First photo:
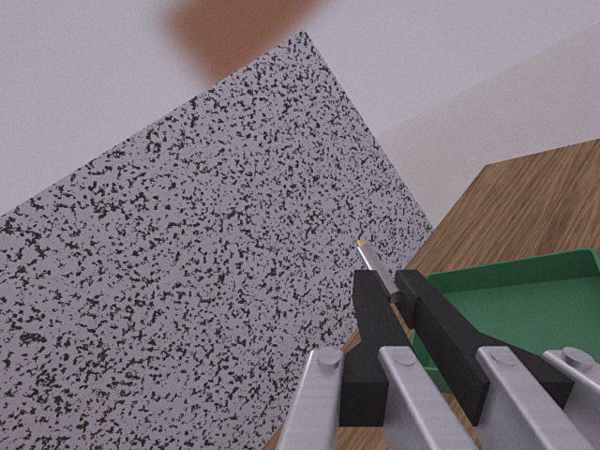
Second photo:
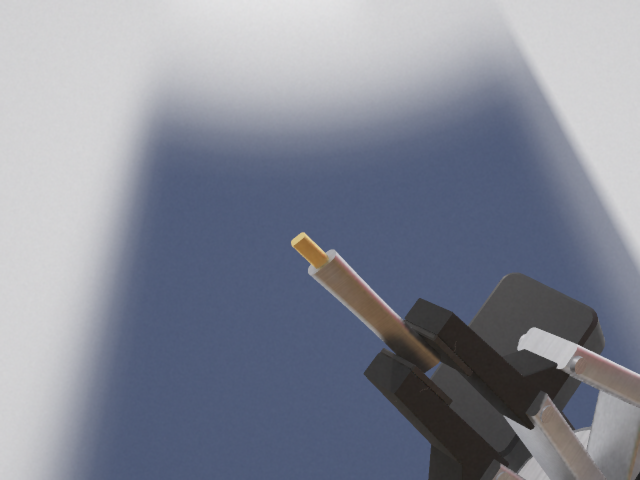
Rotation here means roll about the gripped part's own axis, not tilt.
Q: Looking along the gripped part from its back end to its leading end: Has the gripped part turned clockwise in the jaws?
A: No
